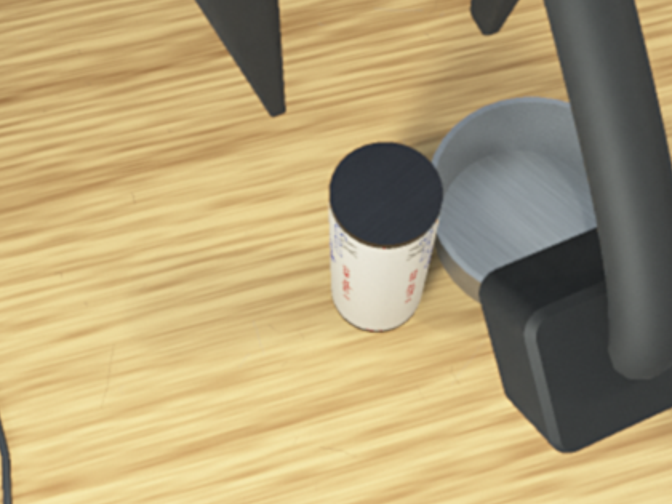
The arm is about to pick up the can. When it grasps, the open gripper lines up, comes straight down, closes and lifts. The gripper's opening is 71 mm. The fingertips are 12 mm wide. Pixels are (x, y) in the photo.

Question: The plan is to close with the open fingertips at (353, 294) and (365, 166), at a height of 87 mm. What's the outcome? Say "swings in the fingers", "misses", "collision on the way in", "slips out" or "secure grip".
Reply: secure grip
